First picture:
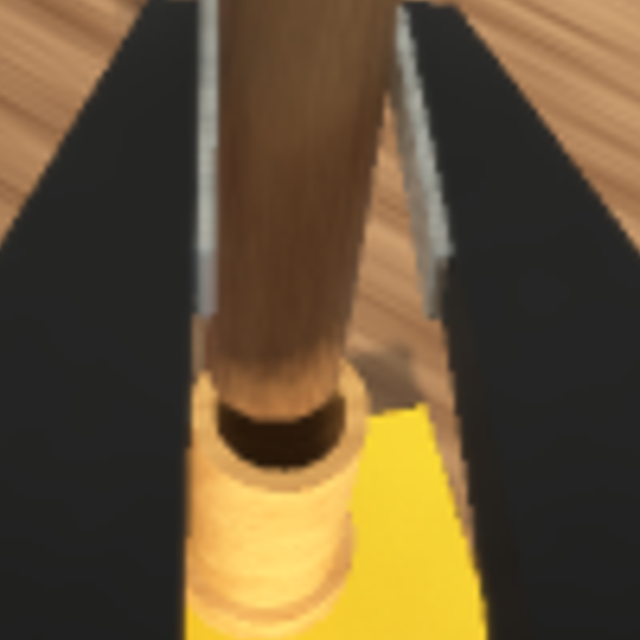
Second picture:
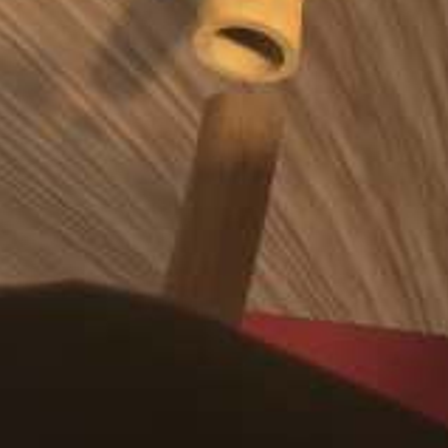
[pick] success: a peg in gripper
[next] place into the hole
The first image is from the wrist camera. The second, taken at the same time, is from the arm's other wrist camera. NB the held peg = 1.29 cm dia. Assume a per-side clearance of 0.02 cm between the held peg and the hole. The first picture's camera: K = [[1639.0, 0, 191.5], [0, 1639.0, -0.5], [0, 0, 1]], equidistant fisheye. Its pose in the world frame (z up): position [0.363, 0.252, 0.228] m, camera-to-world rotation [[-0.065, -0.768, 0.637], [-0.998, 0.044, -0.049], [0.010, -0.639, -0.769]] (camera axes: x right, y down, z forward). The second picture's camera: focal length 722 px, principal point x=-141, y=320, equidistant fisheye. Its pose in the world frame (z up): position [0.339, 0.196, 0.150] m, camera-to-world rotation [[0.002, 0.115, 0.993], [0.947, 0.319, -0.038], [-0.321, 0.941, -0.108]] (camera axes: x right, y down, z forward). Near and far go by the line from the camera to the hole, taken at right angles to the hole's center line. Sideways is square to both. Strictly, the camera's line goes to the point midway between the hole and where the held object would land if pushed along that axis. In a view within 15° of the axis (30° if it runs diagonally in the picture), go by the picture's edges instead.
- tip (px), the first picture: x=274, y=360
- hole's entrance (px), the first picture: x=280, y=411
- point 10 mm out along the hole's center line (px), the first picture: x=286, y=366
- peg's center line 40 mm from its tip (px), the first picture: x=301, y=88
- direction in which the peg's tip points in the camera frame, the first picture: [-0.01, 0.68, 0.73]
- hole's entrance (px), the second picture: x=245, y=52
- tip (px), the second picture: x=243, y=113
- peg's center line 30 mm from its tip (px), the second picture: x=203, y=294
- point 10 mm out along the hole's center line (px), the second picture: x=238, y=103
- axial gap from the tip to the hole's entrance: 11 mm
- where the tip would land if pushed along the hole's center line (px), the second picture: x=251, y=55
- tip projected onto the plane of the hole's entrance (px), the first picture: x=268, y=411
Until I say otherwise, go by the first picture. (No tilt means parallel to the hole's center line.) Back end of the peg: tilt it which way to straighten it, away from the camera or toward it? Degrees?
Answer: Toward the camera, 3.2°
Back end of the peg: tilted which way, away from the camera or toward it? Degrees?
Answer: Away from the camera, 3.2°
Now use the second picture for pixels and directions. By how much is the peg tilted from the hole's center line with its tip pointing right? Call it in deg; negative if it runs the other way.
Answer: +1.6
